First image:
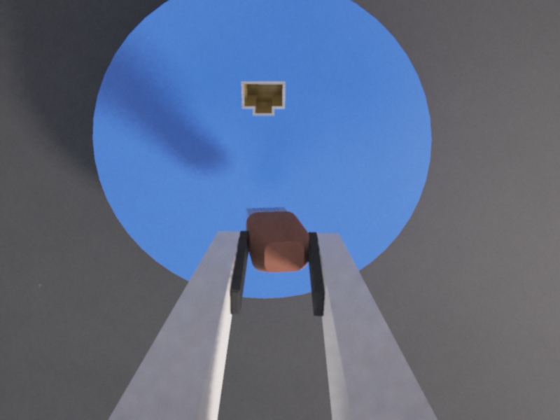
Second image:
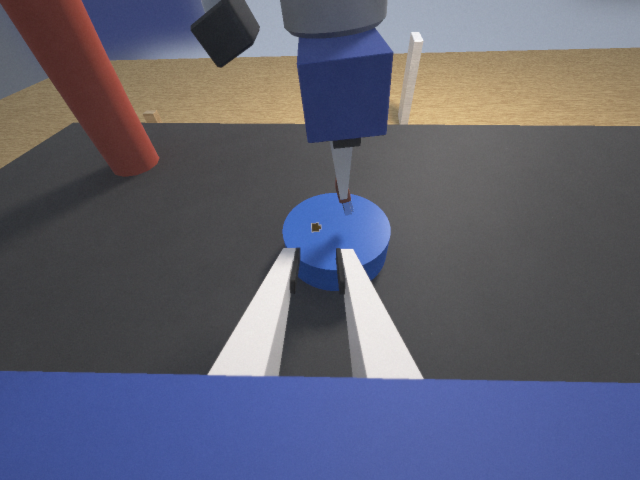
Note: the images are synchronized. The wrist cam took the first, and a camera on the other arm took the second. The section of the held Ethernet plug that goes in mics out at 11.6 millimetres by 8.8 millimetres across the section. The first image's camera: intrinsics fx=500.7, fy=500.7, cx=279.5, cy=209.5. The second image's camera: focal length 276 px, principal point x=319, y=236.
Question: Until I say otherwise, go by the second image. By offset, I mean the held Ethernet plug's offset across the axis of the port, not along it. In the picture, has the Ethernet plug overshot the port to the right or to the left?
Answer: It has overshot to the right.

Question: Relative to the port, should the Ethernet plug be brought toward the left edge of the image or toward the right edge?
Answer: It should be brought toward the left edge.

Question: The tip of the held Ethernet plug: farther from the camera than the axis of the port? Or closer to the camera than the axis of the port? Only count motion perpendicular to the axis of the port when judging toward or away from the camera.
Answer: Farther

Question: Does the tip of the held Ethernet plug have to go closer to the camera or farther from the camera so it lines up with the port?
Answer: Closer

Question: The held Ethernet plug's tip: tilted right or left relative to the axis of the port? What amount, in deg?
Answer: Right, 13°

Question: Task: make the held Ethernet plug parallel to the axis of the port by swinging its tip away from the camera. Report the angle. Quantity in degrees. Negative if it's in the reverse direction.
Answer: +8

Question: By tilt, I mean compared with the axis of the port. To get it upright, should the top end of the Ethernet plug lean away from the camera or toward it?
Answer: toward
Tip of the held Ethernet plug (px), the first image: x=265, y=218
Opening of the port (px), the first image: x=263, y=95
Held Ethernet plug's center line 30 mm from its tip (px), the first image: x=279, y=247
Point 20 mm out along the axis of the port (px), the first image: x=260, y=112
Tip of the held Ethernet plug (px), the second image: x=348, y=211
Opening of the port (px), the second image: x=315, y=227
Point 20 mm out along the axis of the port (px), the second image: x=314, y=212
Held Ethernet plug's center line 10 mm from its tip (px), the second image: x=346, y=203
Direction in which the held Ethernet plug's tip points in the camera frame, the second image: [0.27, 0.75, 0.60]
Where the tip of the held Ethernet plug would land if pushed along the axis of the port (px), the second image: x=347, y=224
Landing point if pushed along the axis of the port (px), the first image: x=266, y=194

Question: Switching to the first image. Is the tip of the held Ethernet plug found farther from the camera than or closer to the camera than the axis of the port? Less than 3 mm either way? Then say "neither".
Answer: Farther

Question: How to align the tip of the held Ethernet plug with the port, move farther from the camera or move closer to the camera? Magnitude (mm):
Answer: Closer, 33.1 mm
